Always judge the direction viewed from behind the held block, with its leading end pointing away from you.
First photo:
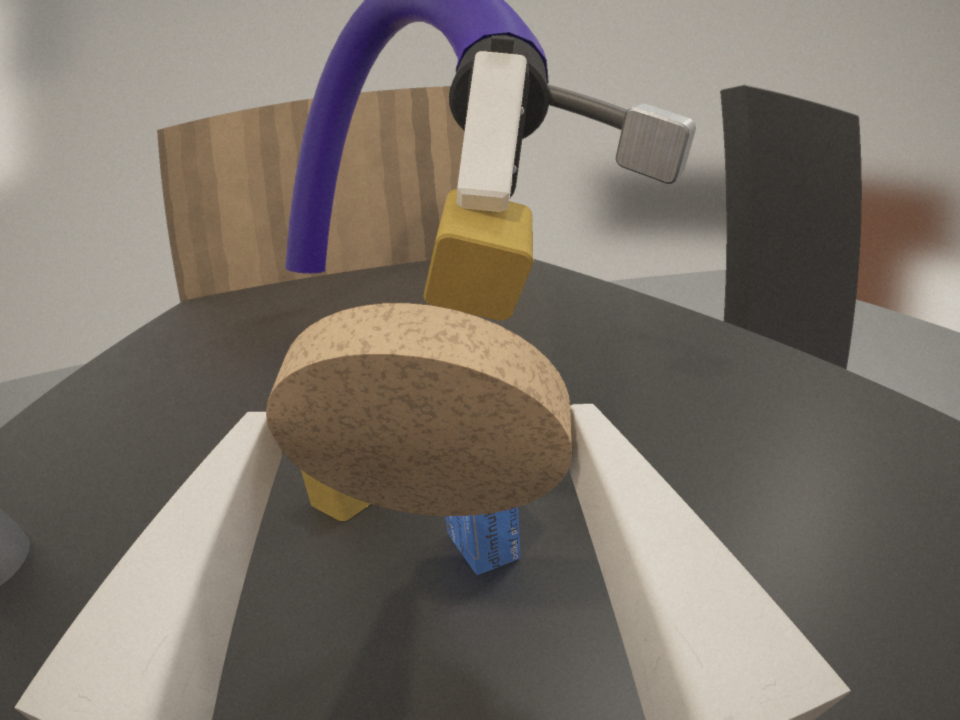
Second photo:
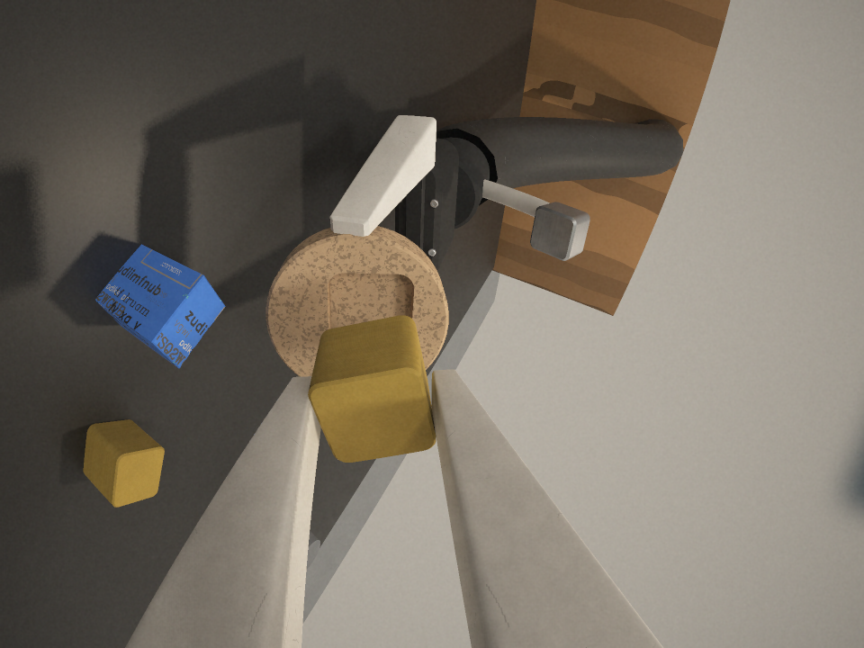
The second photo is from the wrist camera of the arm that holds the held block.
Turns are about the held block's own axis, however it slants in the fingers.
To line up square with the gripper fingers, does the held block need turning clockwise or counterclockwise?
clockwise
